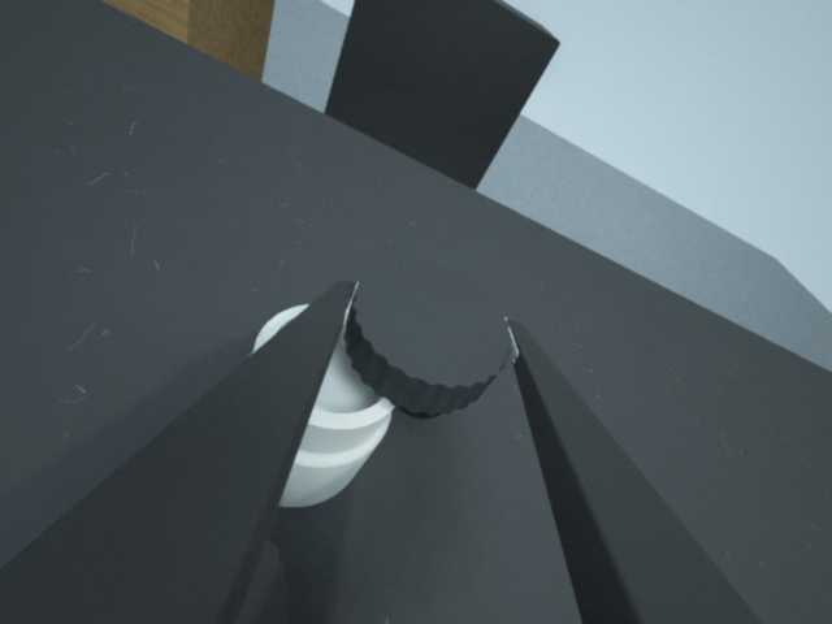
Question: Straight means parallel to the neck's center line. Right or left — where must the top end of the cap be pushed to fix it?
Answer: It must be pushed to the right.
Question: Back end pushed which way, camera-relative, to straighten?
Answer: Away from the camera.
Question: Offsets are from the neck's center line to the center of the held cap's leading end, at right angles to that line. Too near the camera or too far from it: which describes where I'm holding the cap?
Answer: Too far from it.
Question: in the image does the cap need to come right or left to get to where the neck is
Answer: left
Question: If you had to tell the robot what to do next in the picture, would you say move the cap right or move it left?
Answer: I'd say move it left.
